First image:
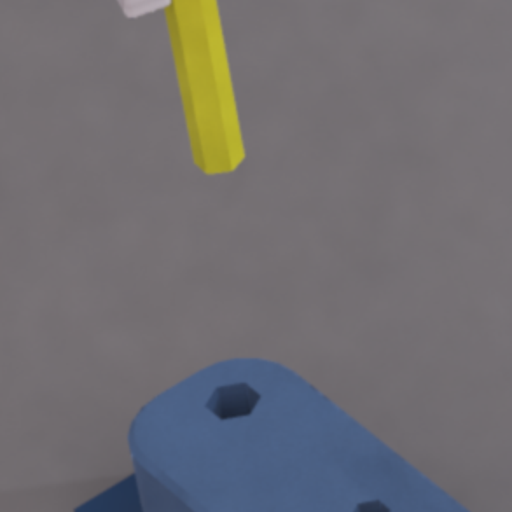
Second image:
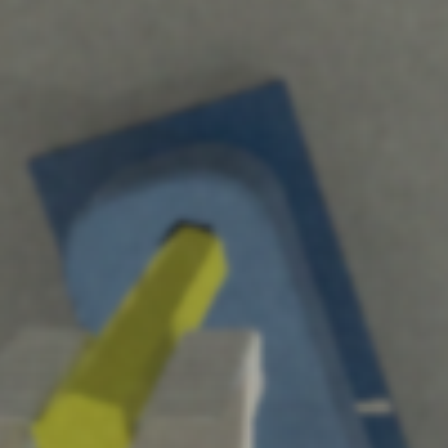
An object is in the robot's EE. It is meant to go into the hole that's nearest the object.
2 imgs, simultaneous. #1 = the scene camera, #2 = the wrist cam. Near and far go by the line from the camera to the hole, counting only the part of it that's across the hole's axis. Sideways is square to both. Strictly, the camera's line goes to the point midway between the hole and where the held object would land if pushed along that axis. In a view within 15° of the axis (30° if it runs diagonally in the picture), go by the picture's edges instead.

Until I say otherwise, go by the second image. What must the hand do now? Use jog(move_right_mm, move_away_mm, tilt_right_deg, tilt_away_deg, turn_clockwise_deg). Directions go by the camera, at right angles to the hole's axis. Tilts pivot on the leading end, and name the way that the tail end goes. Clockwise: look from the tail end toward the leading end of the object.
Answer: jog(-1.2, 13.5, 1, 2, -5)
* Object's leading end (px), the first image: (219, 159)
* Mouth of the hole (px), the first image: (233, 400)
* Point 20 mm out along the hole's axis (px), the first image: (217, 314)
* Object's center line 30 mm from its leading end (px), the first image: (191, 13)
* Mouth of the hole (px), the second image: (189, 248)
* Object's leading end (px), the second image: (193, 260)
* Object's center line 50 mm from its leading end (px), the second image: (102, 408)
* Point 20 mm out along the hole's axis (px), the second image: (166, 290)
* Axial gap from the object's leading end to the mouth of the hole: 43.0 mm
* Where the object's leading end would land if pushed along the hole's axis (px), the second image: (237, 176)
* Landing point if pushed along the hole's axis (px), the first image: (252, 348)
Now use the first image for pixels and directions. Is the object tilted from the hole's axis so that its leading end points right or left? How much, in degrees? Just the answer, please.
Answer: Right, 1°
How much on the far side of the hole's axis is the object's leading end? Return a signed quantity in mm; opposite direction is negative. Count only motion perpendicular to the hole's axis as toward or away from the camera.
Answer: 12.7
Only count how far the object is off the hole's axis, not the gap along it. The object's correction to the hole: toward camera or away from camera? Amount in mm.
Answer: Toward camera, 12.7 mm.
